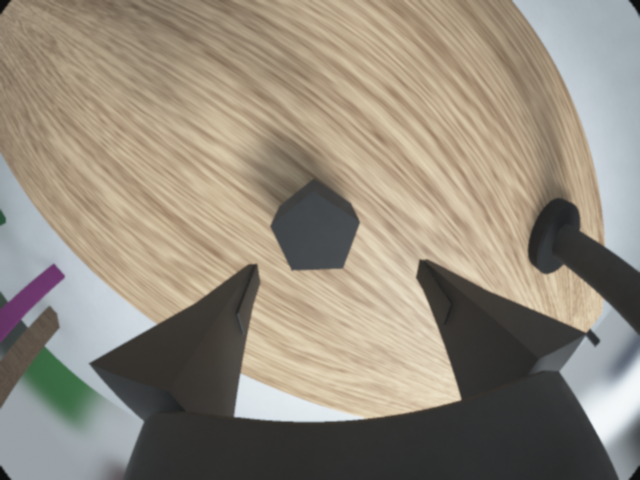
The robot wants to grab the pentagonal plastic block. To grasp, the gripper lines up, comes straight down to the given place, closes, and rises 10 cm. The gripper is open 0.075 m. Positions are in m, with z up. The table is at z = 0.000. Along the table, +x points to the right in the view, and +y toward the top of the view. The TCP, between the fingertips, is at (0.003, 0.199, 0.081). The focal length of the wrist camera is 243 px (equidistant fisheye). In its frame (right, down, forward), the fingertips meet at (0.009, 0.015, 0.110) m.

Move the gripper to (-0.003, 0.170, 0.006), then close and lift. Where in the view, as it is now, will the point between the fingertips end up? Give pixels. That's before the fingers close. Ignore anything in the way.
(323, 252)

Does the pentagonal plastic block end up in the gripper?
Yes

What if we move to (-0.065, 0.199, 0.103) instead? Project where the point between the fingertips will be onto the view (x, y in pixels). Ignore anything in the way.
(182, 297)

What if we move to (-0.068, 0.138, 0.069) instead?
(227, 337)

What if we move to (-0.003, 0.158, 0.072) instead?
(325, 322)

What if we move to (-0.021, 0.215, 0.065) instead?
(290, 226)

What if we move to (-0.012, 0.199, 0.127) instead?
(303, 351)

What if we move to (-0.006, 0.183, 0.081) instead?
(321, 299)

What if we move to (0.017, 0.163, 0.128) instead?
(378, 401)

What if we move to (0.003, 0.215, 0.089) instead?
(344, 249)
